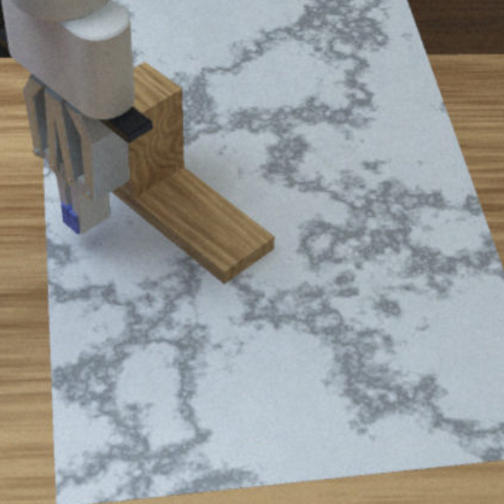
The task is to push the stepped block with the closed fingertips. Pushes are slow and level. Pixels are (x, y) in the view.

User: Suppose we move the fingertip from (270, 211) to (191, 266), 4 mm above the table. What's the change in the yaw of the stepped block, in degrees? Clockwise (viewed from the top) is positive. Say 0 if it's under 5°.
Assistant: 43
